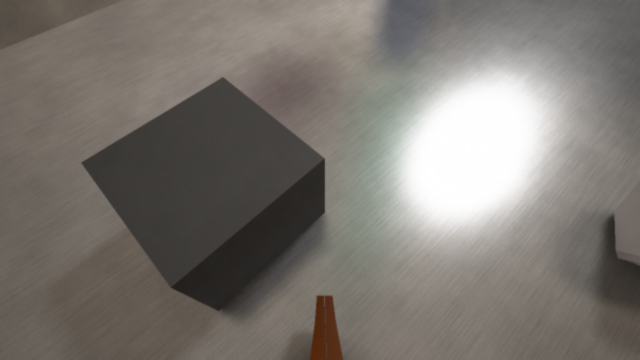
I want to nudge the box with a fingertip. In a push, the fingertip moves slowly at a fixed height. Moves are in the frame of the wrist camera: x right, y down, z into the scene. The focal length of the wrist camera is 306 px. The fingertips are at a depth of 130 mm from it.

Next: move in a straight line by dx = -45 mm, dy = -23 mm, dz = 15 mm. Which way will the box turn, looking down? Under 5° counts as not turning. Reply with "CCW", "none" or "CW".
CW

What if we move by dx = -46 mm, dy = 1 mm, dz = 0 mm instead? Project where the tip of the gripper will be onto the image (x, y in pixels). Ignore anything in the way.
(218, 306)

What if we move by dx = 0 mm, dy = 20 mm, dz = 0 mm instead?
(324, 353)
